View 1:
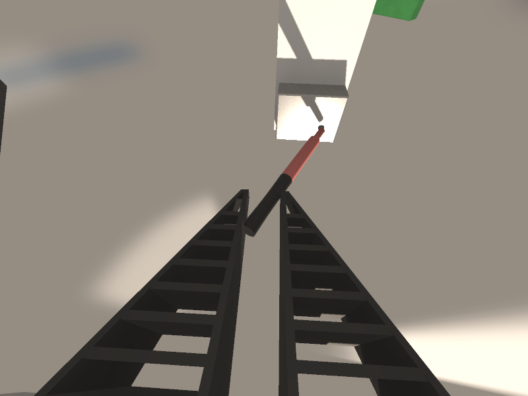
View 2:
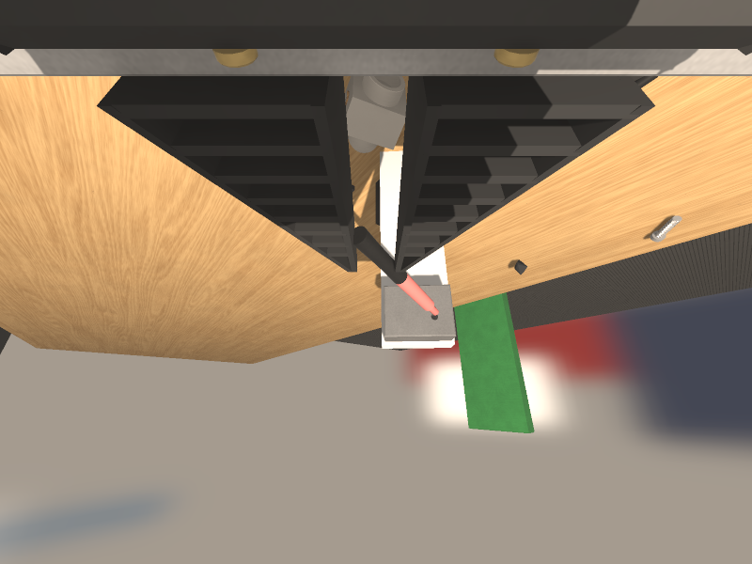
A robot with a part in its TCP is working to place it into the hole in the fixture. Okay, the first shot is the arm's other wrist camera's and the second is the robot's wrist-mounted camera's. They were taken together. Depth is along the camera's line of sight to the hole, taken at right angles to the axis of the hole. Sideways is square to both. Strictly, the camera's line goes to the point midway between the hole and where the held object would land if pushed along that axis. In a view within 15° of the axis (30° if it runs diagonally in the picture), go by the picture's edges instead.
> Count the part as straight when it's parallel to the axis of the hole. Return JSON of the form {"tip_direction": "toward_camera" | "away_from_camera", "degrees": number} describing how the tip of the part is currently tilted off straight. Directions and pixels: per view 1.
{"tip_direction": "away_from_camera", "degrees": 11}
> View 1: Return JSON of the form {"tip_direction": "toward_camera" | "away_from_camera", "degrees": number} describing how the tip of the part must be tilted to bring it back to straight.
{"tip_direction": "toward_camera", "degrees": 11}
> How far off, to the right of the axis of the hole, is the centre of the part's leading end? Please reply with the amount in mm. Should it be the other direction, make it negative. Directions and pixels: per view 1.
0
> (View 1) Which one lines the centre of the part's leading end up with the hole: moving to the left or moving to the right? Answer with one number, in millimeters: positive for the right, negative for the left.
0
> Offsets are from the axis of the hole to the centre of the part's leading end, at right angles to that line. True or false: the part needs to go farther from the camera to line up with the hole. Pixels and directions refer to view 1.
True
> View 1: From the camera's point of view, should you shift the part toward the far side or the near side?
The far side
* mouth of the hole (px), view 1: (320, 127)
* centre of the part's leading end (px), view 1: (321, 130)
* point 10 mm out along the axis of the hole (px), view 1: (322, 137)
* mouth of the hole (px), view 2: (434, 316)
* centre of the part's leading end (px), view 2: (435, 312)
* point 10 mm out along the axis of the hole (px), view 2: (437, 311)
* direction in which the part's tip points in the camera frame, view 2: [0.47, 0.38, 0.80]
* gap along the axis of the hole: 5 mm
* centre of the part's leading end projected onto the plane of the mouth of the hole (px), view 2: (434, 314)
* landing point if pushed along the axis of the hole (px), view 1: (321, 126)
